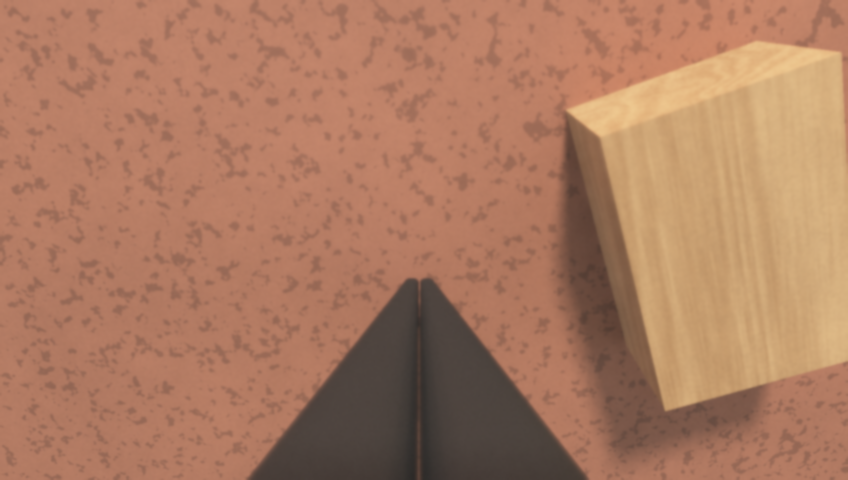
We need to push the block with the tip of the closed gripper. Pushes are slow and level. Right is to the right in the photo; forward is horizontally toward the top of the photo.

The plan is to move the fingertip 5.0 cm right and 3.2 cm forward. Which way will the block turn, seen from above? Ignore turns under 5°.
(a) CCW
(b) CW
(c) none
b

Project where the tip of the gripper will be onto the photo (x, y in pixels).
(688, 160)

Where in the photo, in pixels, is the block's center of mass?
(709, 232)
